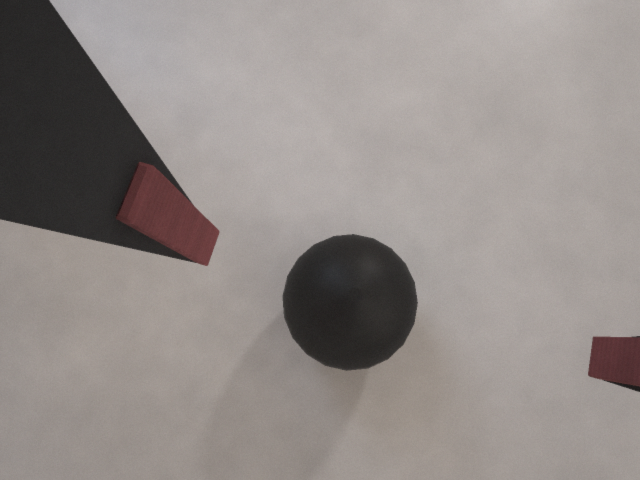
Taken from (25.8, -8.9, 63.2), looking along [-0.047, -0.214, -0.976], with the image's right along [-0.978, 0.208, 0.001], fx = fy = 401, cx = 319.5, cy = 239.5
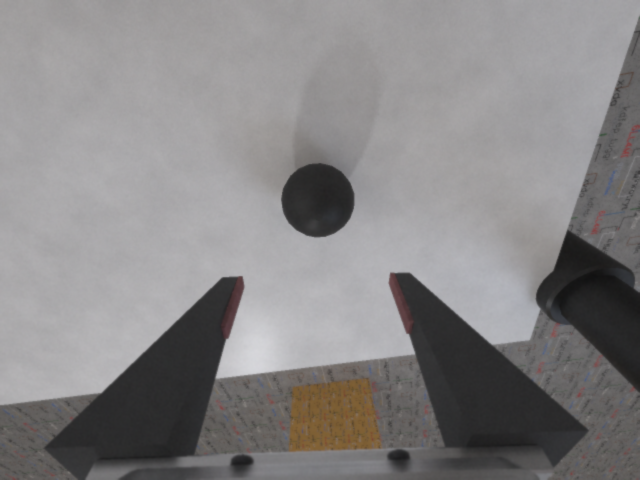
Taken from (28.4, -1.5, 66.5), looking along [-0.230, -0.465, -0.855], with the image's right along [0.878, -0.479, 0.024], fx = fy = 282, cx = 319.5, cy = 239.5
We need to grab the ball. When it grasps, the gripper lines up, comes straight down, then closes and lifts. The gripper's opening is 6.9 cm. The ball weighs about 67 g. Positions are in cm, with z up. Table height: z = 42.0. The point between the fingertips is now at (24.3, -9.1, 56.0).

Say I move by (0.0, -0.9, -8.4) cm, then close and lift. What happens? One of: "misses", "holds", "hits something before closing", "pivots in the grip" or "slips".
slips

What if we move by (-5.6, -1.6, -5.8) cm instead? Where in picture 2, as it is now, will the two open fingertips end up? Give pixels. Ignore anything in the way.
(210, 274) and (306, 272)

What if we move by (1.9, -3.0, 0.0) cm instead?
(309, 306) and (444, 302)

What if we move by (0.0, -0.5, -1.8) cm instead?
(257, 265) and (384, 262)

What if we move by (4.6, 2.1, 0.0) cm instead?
(305, 202) and (475, 198)
